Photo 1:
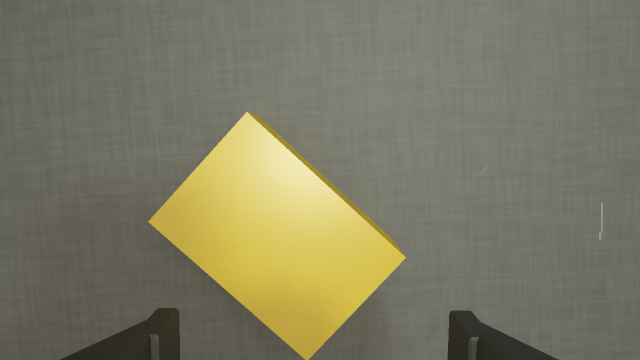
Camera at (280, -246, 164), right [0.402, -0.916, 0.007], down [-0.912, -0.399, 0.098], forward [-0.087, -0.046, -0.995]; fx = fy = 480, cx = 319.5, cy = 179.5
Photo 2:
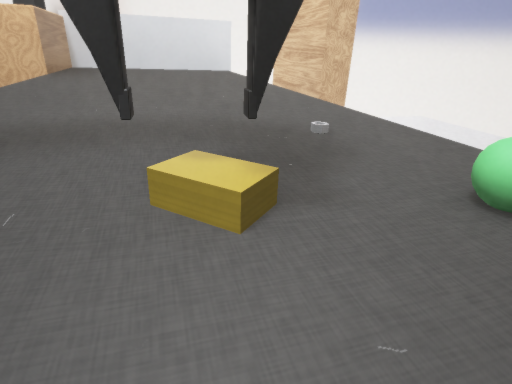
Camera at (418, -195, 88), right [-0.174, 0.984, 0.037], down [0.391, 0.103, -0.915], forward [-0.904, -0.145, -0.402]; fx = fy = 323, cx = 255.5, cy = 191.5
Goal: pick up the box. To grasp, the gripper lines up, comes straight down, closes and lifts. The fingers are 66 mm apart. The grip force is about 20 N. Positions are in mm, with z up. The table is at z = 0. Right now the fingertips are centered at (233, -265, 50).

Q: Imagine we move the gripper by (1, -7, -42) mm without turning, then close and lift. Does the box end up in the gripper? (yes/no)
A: no

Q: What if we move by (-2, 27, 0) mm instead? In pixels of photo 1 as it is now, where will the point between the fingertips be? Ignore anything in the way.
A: (211, 302)
